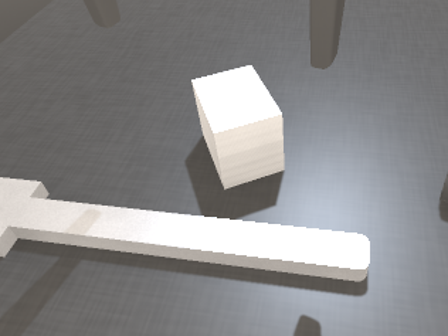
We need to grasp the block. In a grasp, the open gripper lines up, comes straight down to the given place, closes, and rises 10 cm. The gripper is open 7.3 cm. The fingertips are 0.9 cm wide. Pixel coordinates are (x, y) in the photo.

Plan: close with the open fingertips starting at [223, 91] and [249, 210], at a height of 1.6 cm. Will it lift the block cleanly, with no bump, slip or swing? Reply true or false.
true
